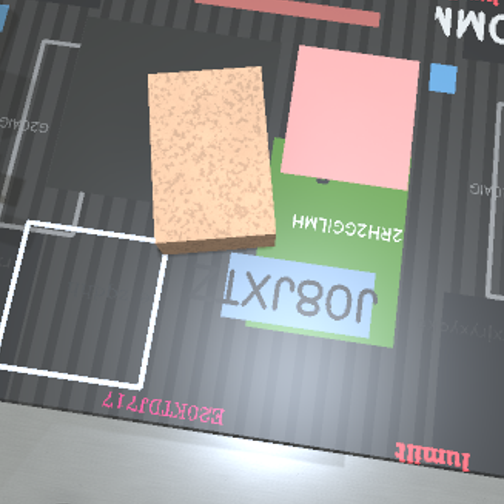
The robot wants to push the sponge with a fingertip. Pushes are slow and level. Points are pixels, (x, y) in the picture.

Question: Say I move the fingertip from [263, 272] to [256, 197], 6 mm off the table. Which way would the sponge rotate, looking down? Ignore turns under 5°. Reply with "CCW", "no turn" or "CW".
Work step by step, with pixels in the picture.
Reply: In the picture, it goes mostly up.
The center of mass is at [212, 161]. Projected to the push's height, it's at [213, 166].
The push's line passes right of the center of mass.
Pushing up, right of the center of mass, turns it counterclockwise.
Answer: CCW
